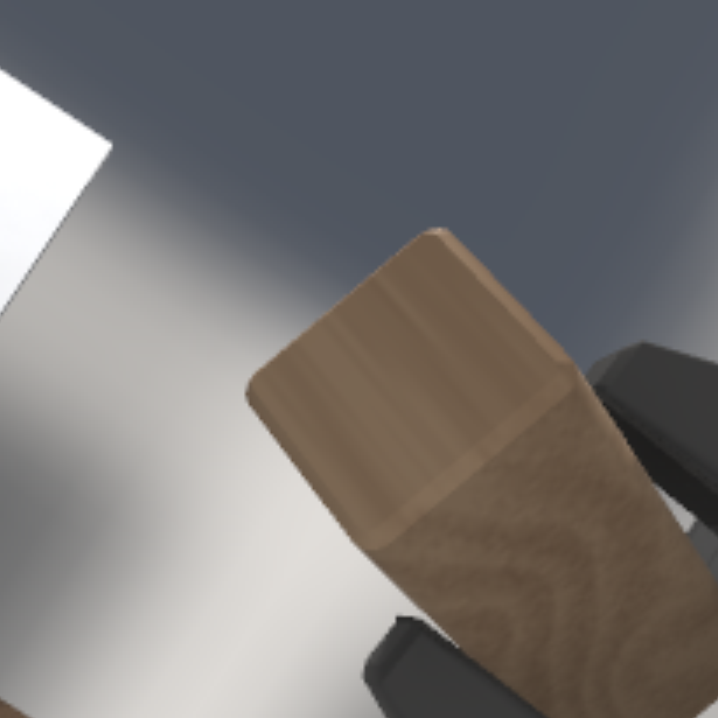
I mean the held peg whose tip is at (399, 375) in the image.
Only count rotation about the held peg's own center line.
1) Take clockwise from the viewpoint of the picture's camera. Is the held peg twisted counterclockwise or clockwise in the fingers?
clockwise
